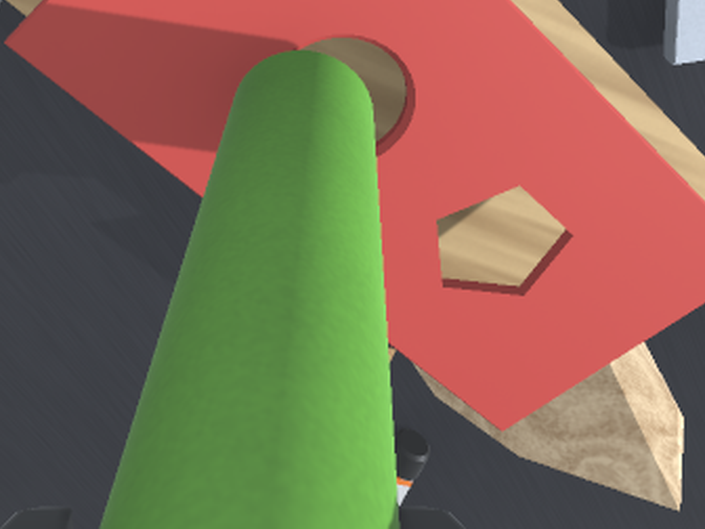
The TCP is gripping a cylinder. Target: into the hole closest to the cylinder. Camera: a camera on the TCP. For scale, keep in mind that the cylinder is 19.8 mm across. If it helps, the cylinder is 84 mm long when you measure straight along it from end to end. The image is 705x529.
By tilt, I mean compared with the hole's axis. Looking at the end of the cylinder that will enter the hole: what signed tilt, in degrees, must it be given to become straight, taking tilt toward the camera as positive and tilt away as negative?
5°
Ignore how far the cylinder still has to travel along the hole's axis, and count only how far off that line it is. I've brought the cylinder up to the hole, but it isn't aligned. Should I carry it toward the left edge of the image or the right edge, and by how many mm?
The right edge, 5.4 mm
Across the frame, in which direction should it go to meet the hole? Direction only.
right
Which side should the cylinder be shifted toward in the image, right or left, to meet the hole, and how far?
Right, 5.4 mm
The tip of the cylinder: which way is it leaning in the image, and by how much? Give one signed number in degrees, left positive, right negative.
-7°
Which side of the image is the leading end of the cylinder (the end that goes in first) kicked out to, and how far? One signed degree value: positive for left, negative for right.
-7°
